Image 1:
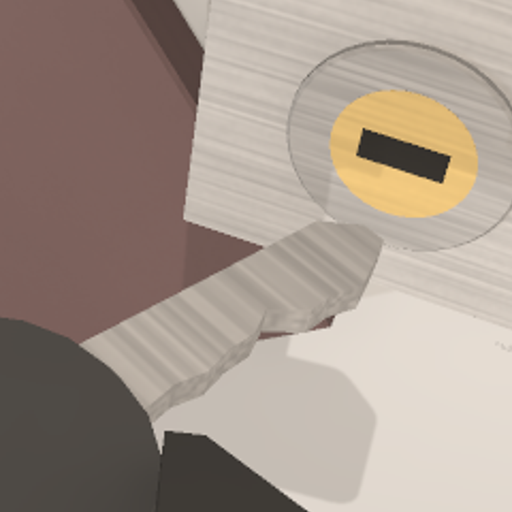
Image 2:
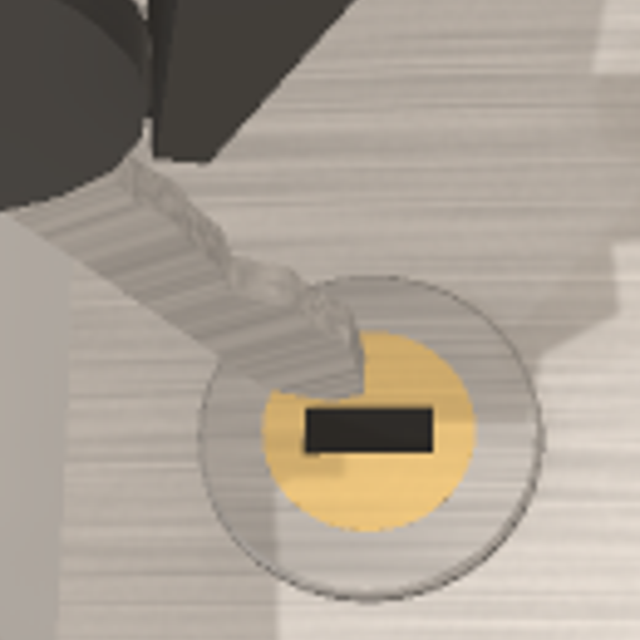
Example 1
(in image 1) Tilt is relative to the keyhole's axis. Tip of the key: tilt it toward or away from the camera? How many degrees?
Toward, 1.6°

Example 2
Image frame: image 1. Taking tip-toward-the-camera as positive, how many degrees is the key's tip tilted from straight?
-1.6 degrees

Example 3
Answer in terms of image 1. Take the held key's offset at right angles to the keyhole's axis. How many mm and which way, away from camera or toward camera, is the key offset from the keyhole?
1.3 mm away from the camera.

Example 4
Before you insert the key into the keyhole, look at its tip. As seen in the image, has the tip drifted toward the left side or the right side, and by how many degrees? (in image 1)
The right side, 27.2 degrees

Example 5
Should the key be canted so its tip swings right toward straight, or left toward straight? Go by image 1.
Left

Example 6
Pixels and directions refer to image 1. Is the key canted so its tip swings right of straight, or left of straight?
Right
